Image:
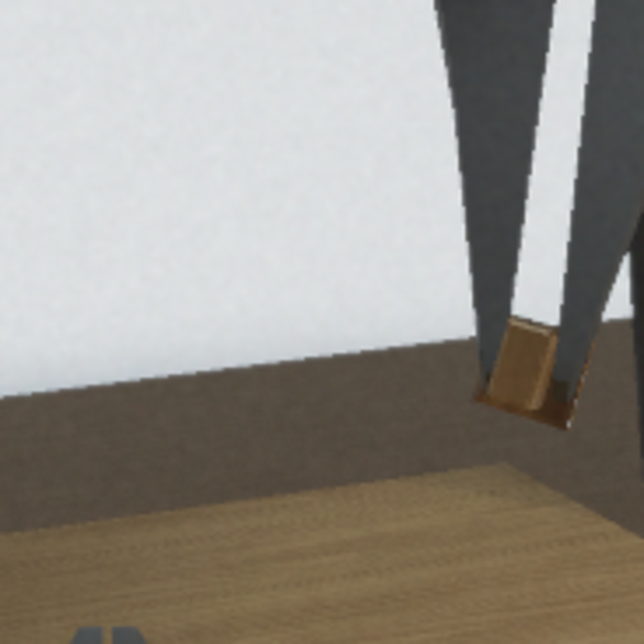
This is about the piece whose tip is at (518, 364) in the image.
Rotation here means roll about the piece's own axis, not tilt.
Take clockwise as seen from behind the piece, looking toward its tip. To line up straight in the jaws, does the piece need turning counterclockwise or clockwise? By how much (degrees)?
Clockwise, 11°

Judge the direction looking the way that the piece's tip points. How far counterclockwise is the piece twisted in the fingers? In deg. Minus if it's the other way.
11
